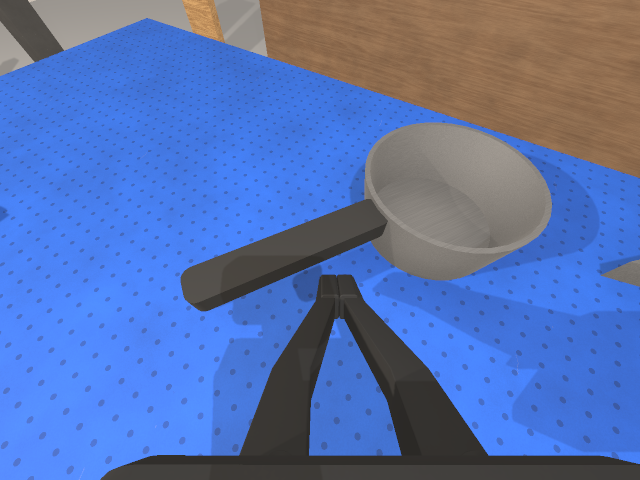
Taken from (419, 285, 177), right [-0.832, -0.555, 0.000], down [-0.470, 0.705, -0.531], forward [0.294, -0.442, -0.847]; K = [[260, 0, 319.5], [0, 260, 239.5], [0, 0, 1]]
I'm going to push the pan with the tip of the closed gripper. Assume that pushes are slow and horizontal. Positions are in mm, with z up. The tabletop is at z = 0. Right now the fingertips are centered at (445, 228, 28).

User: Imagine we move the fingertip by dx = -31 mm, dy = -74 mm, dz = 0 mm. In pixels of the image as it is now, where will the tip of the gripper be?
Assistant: (429, 225)

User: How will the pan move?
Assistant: It slides, and turns counterclockwise by about 15° (seen from above).
